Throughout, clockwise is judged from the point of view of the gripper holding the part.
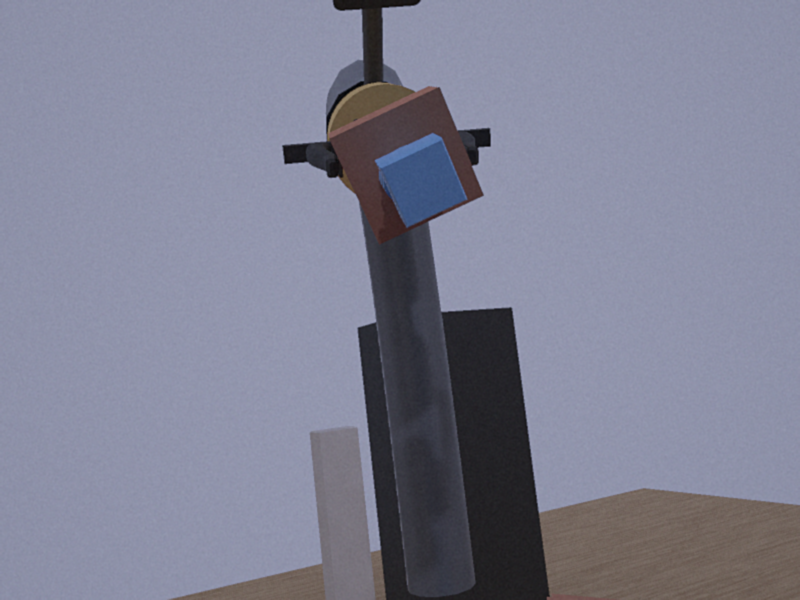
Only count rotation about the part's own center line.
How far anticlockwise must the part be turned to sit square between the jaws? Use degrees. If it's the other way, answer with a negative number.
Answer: 20
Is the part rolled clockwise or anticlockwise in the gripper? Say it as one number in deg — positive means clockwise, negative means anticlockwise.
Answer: 20
